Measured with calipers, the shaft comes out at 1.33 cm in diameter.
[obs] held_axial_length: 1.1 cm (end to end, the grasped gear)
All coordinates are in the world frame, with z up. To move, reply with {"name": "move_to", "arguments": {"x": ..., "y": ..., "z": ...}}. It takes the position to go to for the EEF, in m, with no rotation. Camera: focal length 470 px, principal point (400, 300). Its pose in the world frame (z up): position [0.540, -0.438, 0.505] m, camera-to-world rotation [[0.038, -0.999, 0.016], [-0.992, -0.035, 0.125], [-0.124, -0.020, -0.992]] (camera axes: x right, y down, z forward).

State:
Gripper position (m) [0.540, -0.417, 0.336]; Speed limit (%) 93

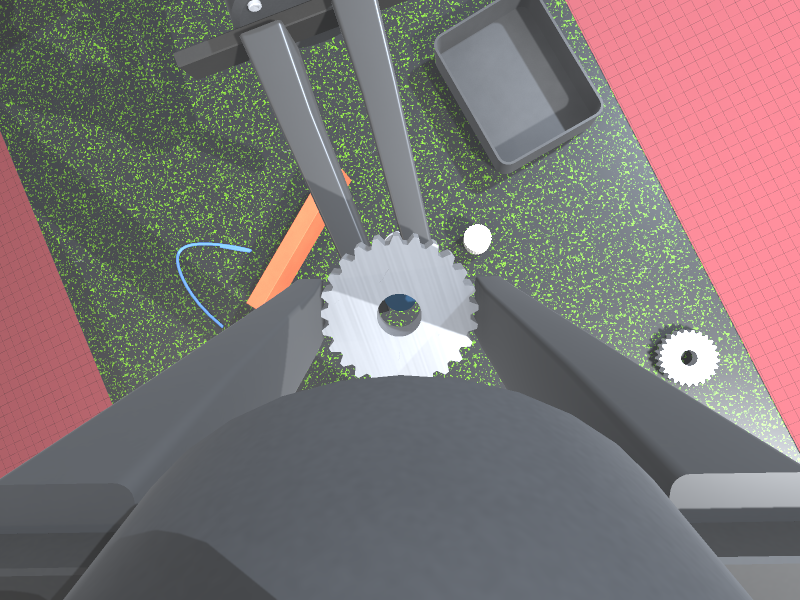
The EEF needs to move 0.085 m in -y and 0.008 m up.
{"name": "move_to", "arguments": {"x": 0.540, "y": -0.502, "z": 0.344}}
